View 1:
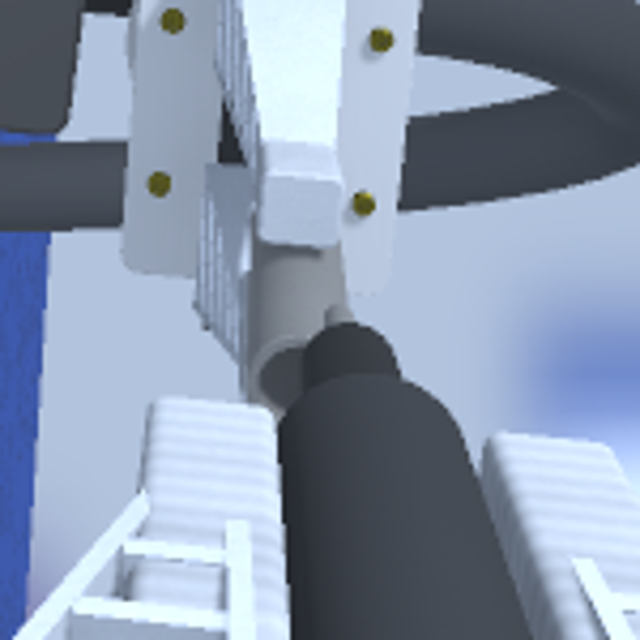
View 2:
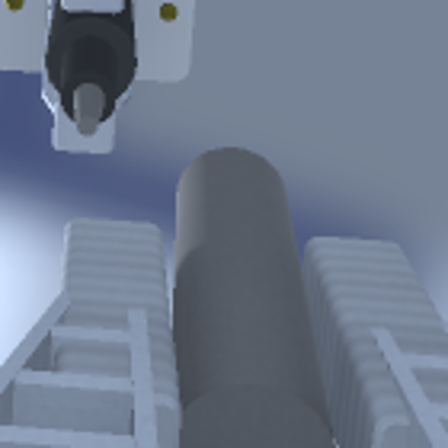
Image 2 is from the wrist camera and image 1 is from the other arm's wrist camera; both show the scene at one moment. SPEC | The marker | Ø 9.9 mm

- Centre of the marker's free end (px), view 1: (338, 317)
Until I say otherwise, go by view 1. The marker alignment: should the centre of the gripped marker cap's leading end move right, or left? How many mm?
Right, 5.2 mm
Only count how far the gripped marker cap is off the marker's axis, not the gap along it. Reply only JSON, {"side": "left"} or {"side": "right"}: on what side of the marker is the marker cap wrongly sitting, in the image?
{"side": "left"}
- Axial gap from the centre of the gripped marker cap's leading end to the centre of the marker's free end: 20.2 mm
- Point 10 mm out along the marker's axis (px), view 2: (85, 156)
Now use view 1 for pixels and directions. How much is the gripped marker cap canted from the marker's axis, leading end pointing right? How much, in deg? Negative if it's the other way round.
-2.5
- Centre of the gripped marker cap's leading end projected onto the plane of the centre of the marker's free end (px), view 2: (213, 129)
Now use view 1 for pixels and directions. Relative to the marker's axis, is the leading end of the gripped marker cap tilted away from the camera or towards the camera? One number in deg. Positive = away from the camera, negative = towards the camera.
4.4
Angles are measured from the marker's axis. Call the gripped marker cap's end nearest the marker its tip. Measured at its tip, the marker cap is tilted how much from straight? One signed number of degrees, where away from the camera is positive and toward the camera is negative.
+4.4°
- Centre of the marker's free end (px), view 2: (87, 126)
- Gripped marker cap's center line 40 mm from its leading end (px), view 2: (250, 438)
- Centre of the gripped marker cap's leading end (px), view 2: (231, 197)
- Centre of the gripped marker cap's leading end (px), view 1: (301, 386)
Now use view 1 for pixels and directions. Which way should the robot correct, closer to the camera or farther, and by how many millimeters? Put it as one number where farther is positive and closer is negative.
-17.4 mm
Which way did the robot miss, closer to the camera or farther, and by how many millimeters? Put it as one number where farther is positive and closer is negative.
+17.4 mm
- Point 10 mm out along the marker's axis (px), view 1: (330, 277)
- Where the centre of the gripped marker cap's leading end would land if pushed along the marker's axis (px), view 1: (312, 482)
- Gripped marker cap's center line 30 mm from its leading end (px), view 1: (295, 266)
